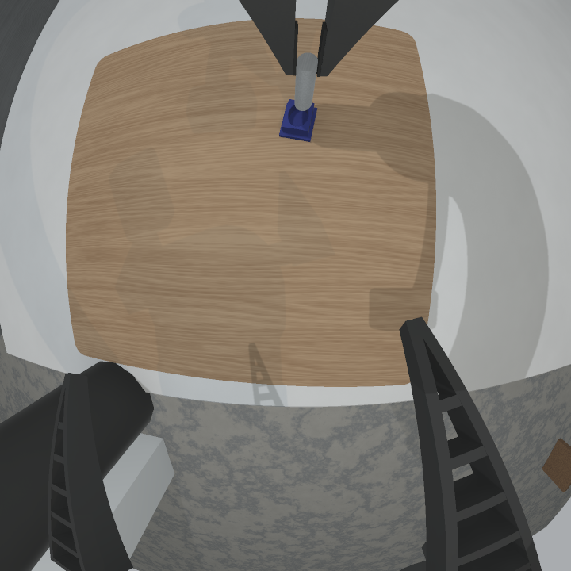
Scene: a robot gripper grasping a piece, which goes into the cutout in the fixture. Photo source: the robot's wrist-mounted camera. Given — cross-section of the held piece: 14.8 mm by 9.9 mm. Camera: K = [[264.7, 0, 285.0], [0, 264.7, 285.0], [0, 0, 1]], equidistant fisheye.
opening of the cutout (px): (298, 114)
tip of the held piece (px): (303, 101)
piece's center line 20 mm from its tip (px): (305, 78)
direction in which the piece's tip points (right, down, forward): [0.00, 0.00, 1.00]
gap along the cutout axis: 10 mm
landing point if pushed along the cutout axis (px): (303, 109)
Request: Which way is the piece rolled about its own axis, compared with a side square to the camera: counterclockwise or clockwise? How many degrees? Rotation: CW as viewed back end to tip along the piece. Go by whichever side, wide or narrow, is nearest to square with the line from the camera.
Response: 6° clockwise
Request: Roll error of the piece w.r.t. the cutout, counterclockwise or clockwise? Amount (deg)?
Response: 0°
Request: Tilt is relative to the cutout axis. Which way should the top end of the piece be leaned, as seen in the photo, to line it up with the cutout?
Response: Left
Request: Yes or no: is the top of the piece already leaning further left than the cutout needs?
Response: no
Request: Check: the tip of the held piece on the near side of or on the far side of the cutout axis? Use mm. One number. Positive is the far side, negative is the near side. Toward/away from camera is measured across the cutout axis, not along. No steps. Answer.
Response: 4
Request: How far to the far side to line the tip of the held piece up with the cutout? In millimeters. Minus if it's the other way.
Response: -4
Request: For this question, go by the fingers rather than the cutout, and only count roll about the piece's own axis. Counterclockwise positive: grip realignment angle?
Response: +12°
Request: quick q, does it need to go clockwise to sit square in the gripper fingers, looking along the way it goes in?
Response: no
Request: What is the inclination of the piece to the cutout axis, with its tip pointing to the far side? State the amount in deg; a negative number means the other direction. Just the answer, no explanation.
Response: -8
